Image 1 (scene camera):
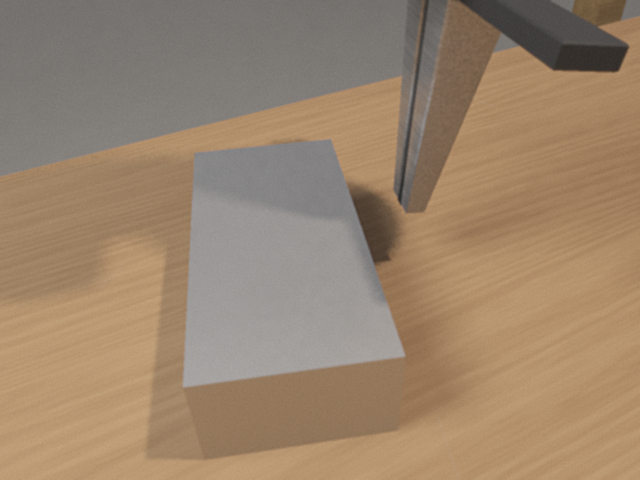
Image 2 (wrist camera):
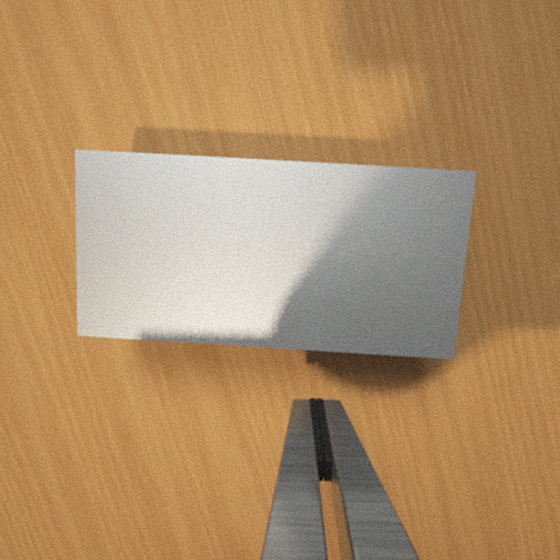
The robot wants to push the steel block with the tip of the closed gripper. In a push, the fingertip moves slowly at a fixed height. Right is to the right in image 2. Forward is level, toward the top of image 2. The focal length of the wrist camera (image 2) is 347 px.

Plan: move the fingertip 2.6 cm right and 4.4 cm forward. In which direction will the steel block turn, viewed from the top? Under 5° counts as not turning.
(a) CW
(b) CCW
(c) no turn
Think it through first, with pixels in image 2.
The push goes from (315, 407) to (400, 276).
In image 2, it goes mostly up.
The center of mass is at (271, 254).
The push's line passes right of the center of mass.
Pushing up, right of the center of mass, turns it counterclockwise.
Answer: b
